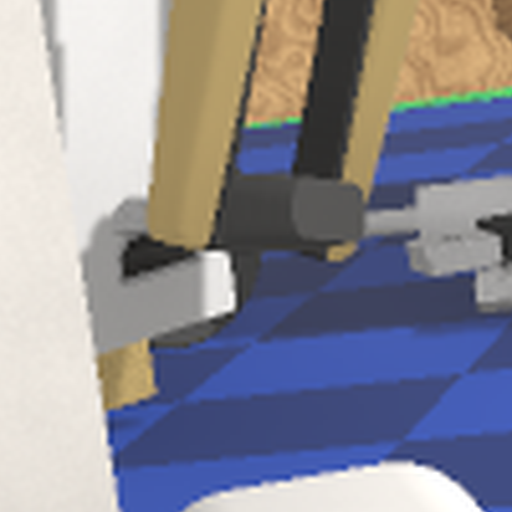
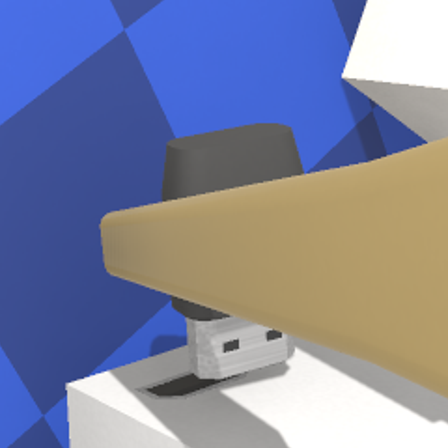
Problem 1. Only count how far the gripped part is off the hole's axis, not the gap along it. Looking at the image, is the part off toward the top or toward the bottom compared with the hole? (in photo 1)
It's off toward the top of the image.

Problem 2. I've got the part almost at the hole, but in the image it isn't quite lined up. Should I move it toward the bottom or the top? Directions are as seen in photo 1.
bottom

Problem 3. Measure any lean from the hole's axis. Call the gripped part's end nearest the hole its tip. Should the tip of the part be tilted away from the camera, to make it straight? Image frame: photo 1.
Yes

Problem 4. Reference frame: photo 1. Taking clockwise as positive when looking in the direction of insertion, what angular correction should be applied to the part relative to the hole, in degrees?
-15°

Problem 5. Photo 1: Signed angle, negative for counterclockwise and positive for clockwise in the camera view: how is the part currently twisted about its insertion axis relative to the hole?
15°

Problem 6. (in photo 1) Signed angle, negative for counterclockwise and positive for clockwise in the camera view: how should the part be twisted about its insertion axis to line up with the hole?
-15°

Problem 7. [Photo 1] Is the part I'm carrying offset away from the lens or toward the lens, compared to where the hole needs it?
It's offset toward the lens.

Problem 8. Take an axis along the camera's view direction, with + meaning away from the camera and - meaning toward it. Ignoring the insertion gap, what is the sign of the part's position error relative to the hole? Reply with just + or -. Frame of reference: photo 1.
-
